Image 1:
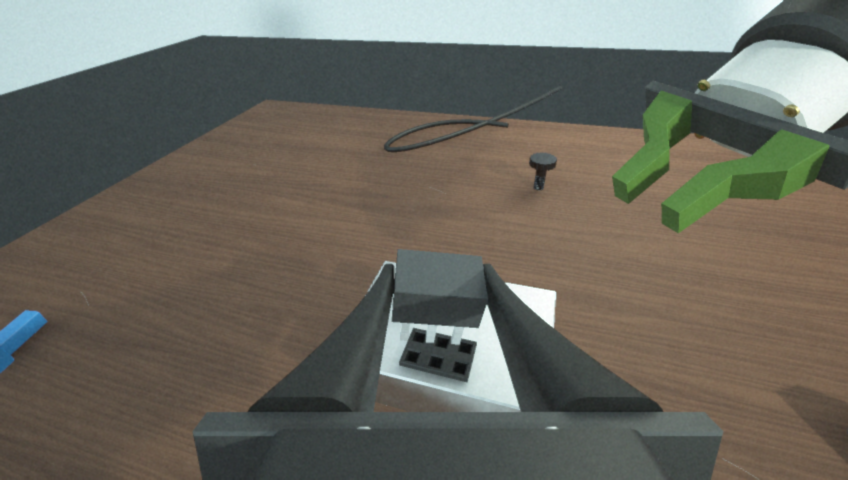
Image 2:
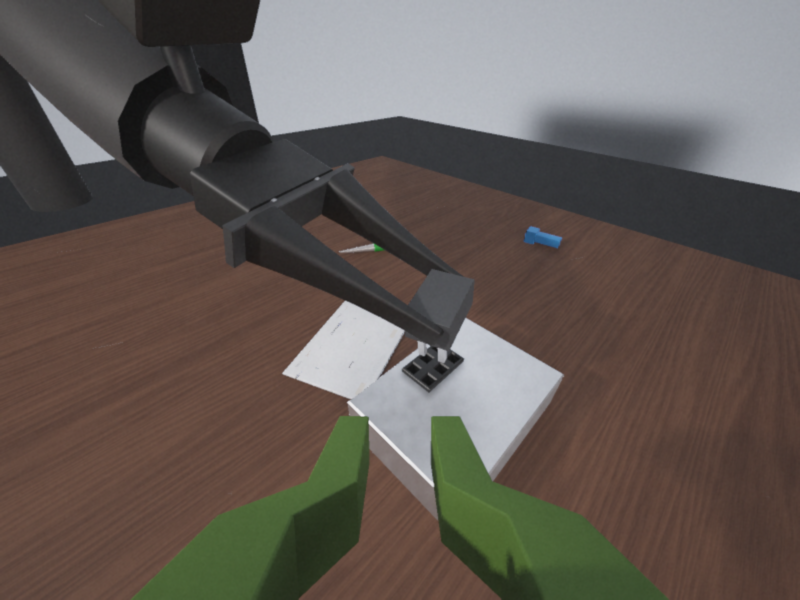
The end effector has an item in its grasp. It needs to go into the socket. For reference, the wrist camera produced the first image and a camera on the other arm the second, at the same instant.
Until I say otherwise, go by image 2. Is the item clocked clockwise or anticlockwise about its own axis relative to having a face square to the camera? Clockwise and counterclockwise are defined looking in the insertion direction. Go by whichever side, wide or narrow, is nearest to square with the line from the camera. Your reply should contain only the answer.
Clockwise
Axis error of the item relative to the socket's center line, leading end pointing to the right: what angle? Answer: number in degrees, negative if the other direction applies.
5
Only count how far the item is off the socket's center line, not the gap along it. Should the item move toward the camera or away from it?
toward
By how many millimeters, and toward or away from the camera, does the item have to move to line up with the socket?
3.6 mm toward the camera.
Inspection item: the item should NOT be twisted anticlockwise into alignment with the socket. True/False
True
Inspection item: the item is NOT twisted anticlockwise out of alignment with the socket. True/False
False
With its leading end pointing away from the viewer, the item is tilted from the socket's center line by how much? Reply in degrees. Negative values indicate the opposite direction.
7
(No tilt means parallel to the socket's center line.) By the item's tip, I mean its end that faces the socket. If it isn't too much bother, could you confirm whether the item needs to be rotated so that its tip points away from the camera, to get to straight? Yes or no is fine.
No
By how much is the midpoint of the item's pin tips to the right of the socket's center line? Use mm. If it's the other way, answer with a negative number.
2.3
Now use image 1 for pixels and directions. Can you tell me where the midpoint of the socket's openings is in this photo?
(438, 351)
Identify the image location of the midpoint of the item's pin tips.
(429, 328)
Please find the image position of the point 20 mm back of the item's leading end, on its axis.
(435, 300)
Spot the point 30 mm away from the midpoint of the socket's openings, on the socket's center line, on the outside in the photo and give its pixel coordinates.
(437, 310)
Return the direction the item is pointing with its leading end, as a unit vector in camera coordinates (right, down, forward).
[-0.11, 0.75, 0.65]
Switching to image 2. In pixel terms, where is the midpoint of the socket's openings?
(433, 362)
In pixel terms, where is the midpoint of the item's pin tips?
(440, 341)
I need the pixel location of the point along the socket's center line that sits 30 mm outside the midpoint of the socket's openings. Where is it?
(438, 327)
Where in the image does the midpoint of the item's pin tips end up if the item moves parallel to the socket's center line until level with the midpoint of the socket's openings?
(437, 359)
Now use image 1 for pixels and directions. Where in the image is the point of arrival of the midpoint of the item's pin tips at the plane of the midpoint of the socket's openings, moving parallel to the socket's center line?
(430, 349)
